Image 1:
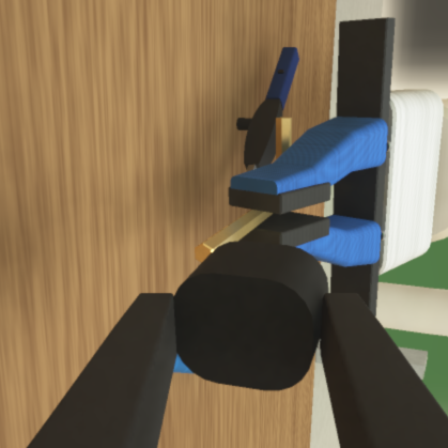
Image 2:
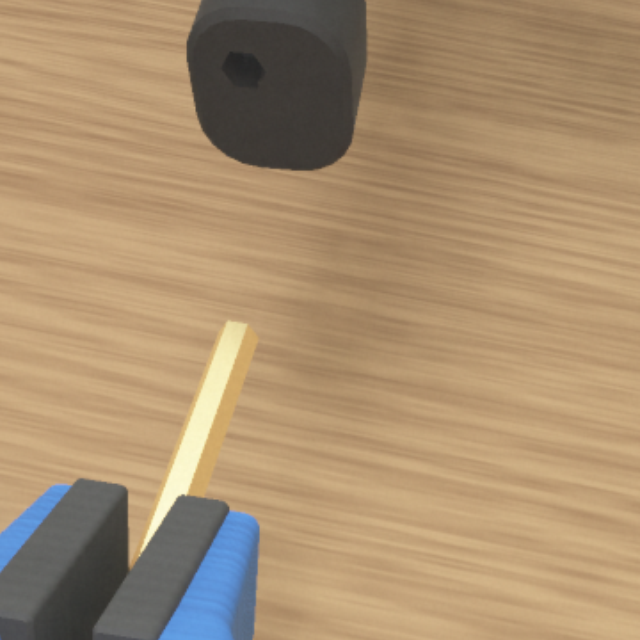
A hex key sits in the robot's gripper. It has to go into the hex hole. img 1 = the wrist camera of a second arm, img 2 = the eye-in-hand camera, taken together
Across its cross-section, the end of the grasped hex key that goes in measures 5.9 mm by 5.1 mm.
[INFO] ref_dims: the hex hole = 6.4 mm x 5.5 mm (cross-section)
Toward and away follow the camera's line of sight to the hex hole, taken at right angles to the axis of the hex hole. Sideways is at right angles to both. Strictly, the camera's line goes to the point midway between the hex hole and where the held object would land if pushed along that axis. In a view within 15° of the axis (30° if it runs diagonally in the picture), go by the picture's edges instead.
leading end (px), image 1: (203, 254)
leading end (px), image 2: (239, 333)

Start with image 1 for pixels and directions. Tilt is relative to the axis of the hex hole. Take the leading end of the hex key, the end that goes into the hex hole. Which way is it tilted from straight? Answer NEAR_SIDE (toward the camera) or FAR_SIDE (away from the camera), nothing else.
NEAR_SIDE

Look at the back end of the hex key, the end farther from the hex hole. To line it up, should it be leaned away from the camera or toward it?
Toward it
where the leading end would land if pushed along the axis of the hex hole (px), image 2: (267, 218)
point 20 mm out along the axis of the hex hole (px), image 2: (215, 163)
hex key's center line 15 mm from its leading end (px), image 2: (211, 409)
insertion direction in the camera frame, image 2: [0.05, -0.81, 0.58]

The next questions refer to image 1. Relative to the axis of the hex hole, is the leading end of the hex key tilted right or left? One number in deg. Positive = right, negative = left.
-4

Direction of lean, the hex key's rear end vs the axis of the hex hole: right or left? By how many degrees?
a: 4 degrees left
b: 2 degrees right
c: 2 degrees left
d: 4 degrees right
d
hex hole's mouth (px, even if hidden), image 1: (285, 309)

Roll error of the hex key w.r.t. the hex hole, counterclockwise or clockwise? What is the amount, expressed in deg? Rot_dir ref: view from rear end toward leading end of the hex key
2 degrees clockwise
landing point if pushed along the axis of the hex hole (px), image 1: (166, 292)
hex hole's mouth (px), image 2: (243, 70)
